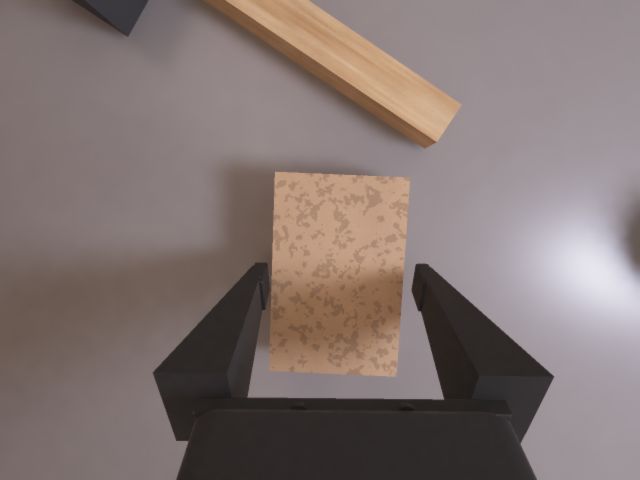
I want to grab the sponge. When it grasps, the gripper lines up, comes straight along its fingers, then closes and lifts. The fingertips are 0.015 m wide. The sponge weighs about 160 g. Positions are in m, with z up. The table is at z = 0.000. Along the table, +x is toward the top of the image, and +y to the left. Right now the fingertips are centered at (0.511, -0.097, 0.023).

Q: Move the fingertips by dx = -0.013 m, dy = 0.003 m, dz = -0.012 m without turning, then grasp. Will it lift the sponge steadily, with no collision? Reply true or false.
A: true

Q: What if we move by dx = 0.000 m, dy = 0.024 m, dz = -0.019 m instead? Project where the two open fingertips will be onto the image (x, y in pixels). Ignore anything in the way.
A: (232, 269) and (363, 270)

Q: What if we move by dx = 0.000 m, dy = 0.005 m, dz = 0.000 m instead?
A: (259, 276) and (404, 277)

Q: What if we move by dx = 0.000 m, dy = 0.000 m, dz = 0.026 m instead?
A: (260, 287) and (427, 289)

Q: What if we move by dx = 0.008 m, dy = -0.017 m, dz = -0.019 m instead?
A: (302, 256) and (433, 257)

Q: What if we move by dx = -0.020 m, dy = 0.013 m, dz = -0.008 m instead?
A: (247, 308) and (384, 309)
